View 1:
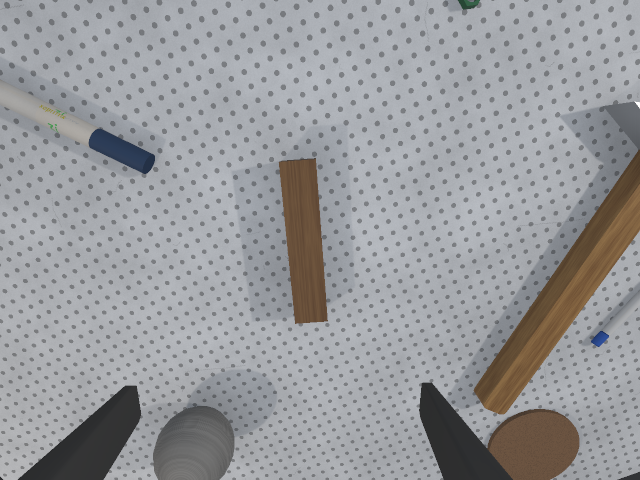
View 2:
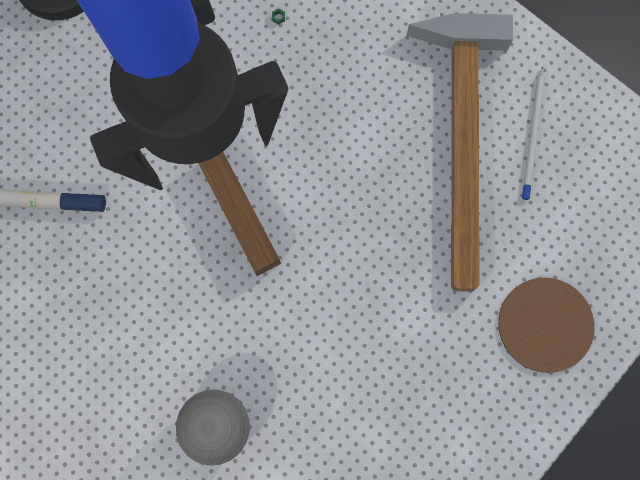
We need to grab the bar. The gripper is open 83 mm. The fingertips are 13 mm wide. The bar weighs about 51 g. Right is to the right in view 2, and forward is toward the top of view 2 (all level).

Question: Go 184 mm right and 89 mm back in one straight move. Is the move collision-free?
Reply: Yes
